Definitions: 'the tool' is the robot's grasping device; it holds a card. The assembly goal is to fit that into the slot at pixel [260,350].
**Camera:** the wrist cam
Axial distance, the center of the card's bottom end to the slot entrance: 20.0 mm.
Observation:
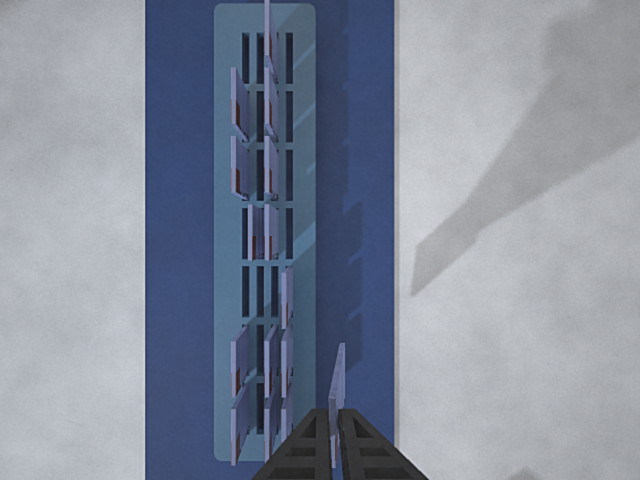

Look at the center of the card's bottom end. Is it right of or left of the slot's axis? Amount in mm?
38.5 mm right

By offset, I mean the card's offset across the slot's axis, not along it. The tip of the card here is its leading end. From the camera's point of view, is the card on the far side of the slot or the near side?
The near side

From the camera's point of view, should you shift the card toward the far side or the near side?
The far side

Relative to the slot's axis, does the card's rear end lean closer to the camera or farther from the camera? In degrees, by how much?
10° farther

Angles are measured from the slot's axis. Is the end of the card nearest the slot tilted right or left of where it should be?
right

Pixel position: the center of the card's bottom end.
[342, 369]

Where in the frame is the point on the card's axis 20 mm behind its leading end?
[336, 404]

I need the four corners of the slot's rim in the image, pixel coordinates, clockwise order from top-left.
[256, 324], [264, 324], [264, 376], [256, 376]

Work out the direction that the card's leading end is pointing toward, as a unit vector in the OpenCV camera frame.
[0.18, -0.13, 0.97]

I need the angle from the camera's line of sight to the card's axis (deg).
34

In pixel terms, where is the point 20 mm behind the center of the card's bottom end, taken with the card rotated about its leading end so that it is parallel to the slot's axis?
[347, 397]

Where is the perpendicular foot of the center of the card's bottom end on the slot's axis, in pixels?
[249, 370]

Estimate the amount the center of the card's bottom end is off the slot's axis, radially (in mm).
39.2

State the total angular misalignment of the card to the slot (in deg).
13
